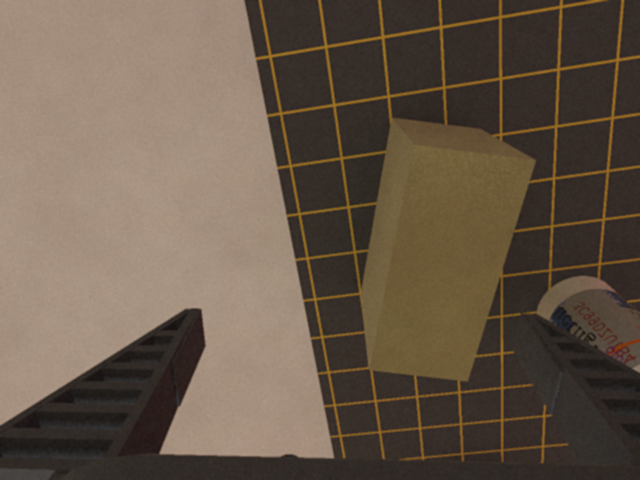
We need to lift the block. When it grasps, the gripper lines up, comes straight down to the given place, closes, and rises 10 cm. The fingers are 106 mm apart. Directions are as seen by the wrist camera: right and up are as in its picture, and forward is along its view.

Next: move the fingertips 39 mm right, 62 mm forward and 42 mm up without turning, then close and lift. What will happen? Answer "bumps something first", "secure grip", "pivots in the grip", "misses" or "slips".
secure grip

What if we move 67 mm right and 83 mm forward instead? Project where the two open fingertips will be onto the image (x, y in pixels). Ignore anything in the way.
[372, 297] and [577, 300]

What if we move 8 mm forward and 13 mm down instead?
[209, 358] and [506, 363]
